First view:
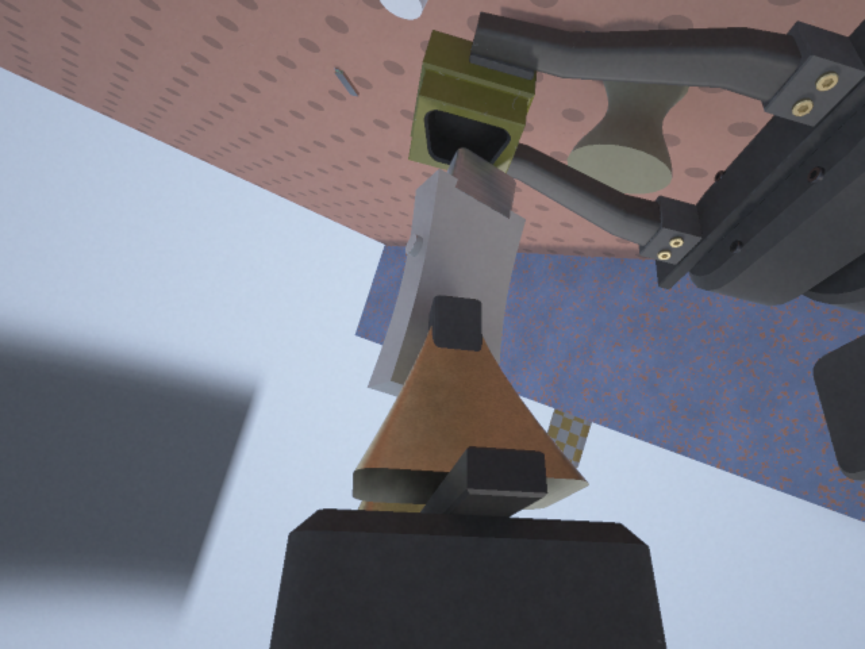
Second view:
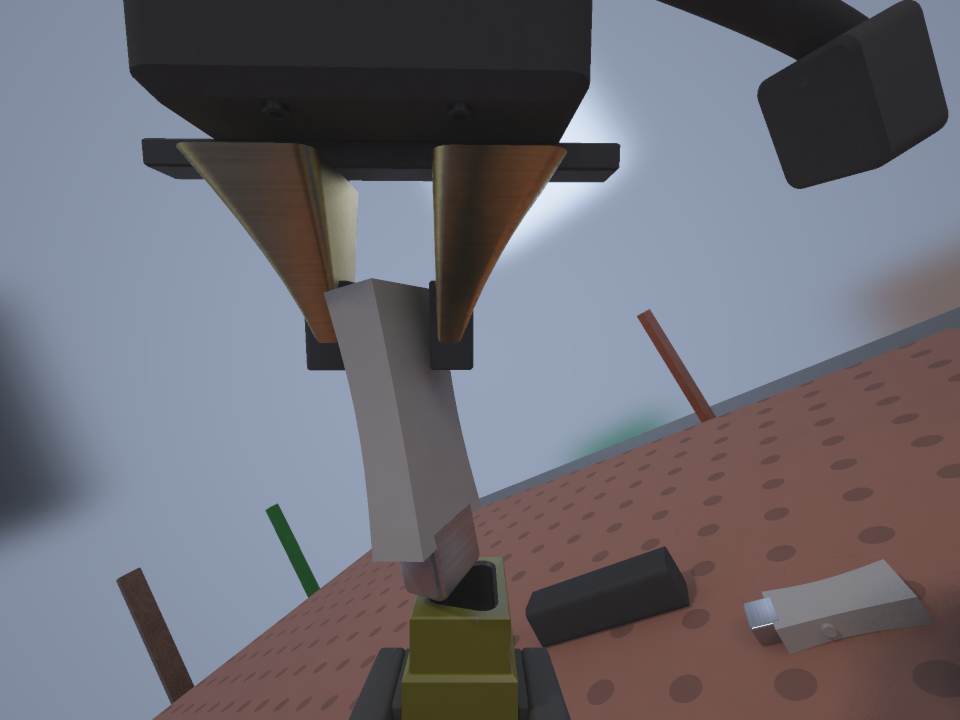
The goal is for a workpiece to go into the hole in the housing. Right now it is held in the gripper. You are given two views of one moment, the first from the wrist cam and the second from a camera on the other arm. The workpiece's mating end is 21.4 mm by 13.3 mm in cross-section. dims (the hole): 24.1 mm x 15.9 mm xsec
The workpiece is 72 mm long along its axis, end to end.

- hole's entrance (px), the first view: (463, 144)
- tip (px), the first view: (477, 173)
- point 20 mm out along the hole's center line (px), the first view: (454, 190)
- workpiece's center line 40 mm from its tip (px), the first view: (455, 290)
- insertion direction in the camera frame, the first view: [0.14, -0.84, 0.52]
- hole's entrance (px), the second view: (462, 582)
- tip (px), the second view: (441, 576)
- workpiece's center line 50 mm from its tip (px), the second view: (404, 377)
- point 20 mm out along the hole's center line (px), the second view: (462, 506)
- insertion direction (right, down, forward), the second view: [0.00, 1.00, -0.01]
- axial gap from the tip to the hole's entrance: 4.8 mm
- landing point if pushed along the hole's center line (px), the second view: (441, 595)
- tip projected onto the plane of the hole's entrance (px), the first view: (479, 163)
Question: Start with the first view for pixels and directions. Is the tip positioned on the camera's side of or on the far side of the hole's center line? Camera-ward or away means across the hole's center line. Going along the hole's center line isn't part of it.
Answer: far side
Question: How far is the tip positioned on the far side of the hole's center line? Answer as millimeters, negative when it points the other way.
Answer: 5.7
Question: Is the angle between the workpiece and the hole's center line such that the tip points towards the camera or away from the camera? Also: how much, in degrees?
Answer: towards, 10°
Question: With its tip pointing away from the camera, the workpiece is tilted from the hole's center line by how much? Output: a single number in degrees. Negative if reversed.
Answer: -10
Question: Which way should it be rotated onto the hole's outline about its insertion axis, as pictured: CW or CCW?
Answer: CCW
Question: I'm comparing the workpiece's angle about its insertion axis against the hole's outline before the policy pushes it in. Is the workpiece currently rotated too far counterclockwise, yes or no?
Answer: No.
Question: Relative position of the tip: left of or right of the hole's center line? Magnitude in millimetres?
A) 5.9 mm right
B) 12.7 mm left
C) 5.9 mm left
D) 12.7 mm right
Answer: A
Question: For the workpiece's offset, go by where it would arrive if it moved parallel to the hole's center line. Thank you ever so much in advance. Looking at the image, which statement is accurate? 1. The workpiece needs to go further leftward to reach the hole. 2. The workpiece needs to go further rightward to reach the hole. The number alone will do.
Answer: 1
